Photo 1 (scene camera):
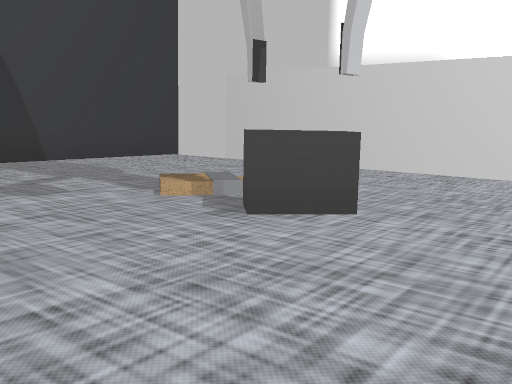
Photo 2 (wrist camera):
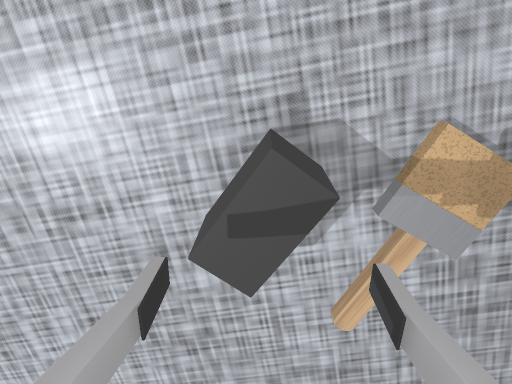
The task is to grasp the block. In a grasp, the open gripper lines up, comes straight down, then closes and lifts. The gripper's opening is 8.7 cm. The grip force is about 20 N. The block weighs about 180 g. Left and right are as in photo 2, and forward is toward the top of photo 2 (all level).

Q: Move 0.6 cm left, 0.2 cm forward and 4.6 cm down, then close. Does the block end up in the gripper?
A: Yes
